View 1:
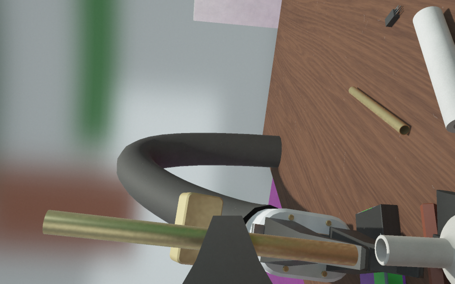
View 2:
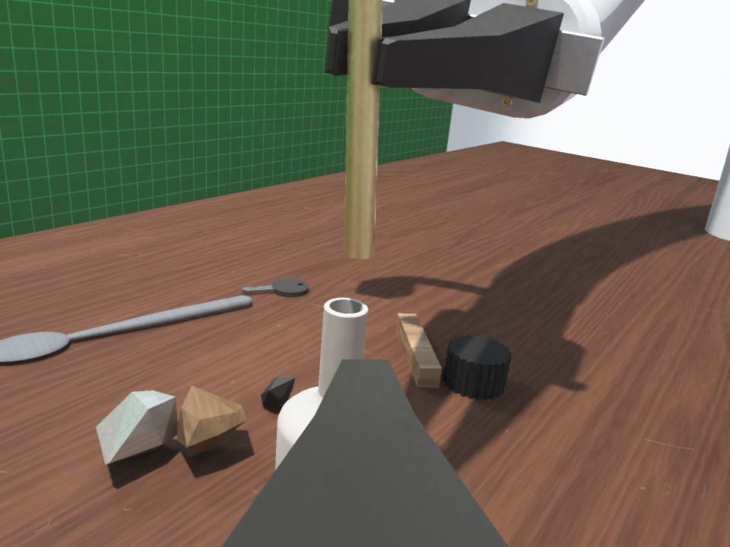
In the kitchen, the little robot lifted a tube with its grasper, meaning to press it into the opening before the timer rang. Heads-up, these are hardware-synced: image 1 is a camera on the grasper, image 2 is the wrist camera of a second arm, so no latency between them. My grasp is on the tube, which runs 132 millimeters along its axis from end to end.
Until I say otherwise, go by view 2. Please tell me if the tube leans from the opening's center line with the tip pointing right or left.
Right

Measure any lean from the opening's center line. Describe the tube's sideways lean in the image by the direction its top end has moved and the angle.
Left, 4°

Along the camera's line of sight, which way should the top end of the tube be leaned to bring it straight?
Toward the camera

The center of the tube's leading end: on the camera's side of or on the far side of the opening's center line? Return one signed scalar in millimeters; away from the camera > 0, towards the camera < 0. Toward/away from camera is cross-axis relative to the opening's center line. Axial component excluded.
4.7
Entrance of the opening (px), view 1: (381, 250)
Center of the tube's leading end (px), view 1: (352, 255)
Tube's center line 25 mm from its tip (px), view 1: (300, 249)
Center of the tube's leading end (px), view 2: (359, 255)
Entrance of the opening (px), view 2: (346, 306)
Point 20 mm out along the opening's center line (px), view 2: (351, 246)
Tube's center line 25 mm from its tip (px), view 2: (361, 174)
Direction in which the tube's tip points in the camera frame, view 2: [-0.03, 0.96, 0.27]
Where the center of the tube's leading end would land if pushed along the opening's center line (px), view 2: (354, 301)
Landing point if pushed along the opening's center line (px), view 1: (386, 256)
